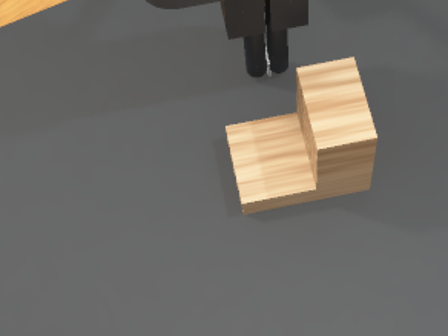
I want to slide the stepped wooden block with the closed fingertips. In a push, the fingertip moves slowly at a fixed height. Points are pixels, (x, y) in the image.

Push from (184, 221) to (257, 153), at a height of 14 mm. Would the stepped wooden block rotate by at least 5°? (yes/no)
yes
